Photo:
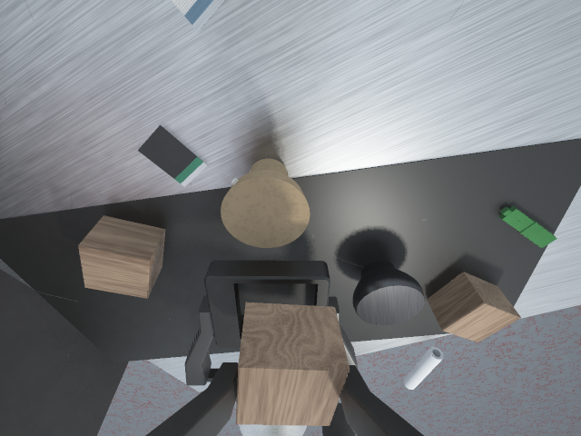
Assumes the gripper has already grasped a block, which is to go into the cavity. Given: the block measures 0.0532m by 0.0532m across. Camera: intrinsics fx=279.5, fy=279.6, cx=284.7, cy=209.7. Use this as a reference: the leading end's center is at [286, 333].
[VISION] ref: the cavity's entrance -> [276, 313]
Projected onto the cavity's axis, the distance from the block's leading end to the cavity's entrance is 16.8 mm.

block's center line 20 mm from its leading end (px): [287, 363]
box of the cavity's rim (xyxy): [233, 283, 318, 339]
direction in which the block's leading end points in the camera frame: [-0.03, -0.48, 0.88]
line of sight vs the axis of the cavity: 49 degrees
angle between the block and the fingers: 29 degrees
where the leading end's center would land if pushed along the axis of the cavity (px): [286, 312]
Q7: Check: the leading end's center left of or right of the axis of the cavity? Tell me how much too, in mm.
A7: 7 mm right
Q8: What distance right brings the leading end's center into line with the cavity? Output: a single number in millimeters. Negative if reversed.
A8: -7
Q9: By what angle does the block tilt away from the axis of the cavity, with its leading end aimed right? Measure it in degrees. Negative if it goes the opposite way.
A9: -2
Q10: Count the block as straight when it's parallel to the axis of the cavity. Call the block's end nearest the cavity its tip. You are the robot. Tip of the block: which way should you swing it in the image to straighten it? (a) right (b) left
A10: a
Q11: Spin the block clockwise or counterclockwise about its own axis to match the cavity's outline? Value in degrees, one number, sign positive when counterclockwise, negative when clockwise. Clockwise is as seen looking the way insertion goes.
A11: 6
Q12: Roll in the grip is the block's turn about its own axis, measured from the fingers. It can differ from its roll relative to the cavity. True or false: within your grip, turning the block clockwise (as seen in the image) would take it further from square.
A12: True
